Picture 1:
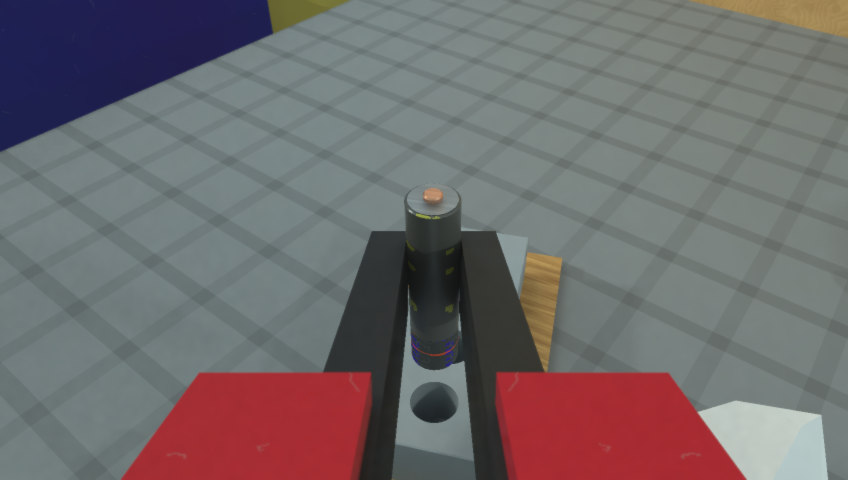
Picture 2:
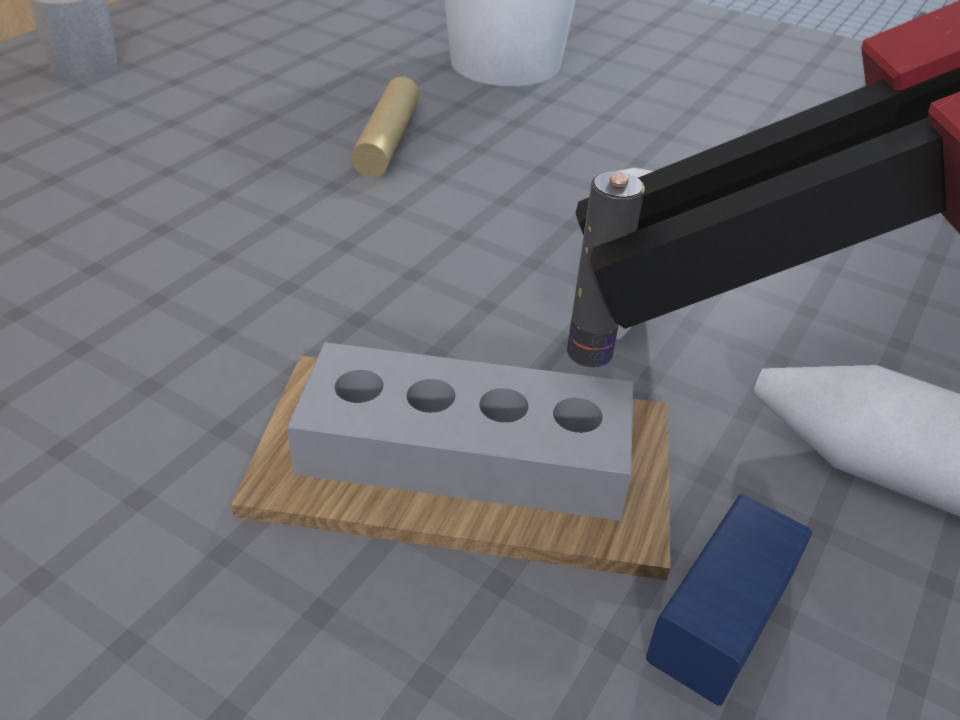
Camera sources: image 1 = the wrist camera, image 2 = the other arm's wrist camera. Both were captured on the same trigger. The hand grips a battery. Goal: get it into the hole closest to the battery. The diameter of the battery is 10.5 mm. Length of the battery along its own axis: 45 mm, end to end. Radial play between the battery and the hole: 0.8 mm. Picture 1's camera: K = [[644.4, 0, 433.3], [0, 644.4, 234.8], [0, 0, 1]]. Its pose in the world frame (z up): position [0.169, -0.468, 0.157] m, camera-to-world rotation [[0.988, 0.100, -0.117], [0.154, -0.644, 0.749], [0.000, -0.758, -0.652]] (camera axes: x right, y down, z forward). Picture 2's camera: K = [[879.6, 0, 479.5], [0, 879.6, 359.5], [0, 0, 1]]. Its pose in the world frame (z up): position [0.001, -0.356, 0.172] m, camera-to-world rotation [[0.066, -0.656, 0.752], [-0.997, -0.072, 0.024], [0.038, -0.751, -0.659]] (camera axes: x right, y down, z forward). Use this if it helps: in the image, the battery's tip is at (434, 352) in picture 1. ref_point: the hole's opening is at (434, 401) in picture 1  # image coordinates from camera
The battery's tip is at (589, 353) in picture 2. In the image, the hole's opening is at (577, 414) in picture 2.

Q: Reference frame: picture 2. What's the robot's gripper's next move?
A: It's lined up and straight, so push it straight in.
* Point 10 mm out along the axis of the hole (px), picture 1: (434, 376)
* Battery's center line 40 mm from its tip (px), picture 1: (433, 215)
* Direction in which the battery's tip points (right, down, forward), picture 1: [0.01, 0.75, 0.66]
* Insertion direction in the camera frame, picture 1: [0.00, 0.76, 0.65]
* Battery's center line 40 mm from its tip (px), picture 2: (615, 201)
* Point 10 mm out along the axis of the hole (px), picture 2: (582, 384)
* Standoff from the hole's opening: 20 mm
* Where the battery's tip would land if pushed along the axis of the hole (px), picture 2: (579, 414)
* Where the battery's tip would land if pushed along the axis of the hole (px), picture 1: (434, 403)
